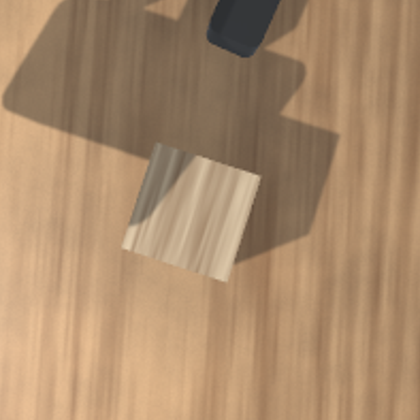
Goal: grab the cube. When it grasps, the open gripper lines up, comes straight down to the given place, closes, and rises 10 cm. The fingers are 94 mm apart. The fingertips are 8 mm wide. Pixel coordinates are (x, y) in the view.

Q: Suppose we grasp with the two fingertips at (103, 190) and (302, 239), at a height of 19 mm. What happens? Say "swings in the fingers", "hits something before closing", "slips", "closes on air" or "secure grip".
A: secure grip
